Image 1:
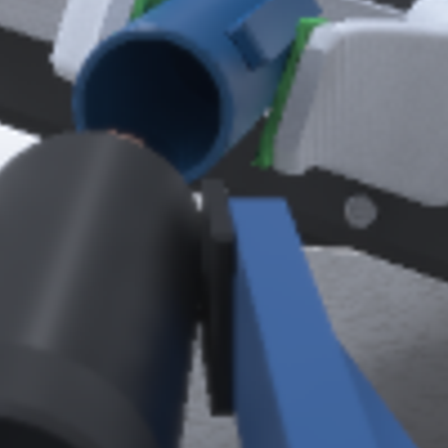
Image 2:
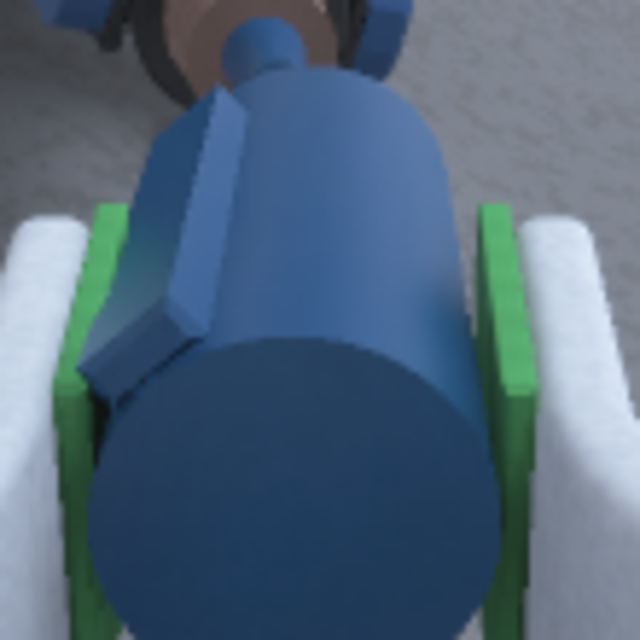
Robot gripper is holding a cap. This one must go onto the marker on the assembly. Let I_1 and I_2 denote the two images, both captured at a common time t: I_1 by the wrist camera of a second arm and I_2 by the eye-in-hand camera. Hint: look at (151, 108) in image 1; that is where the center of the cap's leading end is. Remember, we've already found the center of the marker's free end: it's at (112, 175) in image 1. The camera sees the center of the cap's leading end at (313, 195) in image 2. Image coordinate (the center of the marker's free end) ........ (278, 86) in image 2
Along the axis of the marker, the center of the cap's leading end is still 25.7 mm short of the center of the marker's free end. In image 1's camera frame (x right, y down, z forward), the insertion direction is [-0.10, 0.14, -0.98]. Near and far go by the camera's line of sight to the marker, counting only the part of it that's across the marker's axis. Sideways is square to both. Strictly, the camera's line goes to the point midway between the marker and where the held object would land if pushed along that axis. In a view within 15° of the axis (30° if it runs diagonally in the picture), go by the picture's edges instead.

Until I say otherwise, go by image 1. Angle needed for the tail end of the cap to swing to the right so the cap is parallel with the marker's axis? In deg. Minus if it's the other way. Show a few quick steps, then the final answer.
Leading end at (151, 108)
30 mm back along its center line: (216, 56)
If it were straight, that would be at (169, 48)
The difference has a component of 46.7 px to the right
At about 8.47 px/mm, that's 46.7 / 8.47 = 5.5 mm
Its tail end leans asin(5.5 / 30) = 11° that way, so its leading end points to the left
Answer: -11
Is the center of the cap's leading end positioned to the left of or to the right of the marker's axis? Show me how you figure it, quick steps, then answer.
Leading end at (151, 108), marker at (112, 175)
Gap along the axis ≈ 25.7 mm
Pushed straight on, it lands at (131, 176)
Its miss has a component of 18.2 px to the right
Scale that way ≈ 11.01 px/mm
Offset = 18.2 / 11.01 = 1.7 mm
Answer: right
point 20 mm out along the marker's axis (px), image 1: (130, 121)
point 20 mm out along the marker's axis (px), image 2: (323, 171)
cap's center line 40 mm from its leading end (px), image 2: (296, 487)
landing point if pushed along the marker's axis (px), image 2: (256, 82)
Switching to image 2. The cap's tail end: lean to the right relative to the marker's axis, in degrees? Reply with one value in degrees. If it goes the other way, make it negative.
-9
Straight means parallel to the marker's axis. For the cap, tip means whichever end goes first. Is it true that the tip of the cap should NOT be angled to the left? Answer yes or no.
no
